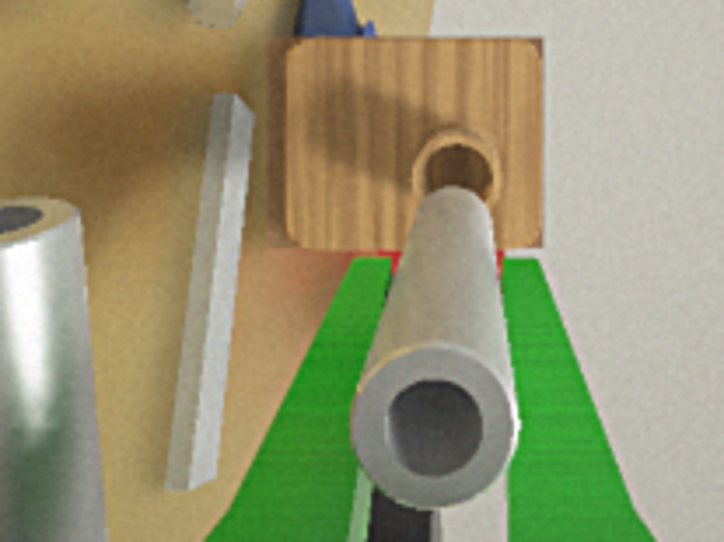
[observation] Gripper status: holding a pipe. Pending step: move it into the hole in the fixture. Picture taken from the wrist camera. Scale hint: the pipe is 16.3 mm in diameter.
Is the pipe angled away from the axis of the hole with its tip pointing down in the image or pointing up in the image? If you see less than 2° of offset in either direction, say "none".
none
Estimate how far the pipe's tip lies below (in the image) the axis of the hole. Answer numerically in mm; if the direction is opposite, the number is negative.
5.1
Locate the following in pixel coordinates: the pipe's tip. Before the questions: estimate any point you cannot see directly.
(452, 225)
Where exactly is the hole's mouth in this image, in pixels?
(456, 180)
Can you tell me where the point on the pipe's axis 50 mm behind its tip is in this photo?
(445, 299)
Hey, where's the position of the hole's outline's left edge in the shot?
(420, 180)
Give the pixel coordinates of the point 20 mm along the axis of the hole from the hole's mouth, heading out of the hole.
(454, 193)
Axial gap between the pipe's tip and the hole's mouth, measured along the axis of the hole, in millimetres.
Unclear from nearly end-on: about 13 to 34 mm. A look from the side would settle it.
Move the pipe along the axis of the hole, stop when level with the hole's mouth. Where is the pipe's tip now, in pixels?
(456, 200)
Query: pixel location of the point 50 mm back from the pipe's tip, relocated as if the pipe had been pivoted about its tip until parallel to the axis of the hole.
(439, 297)
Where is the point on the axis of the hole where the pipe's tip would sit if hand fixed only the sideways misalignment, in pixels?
(452, 201)
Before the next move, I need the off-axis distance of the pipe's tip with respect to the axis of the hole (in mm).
5.1 mm
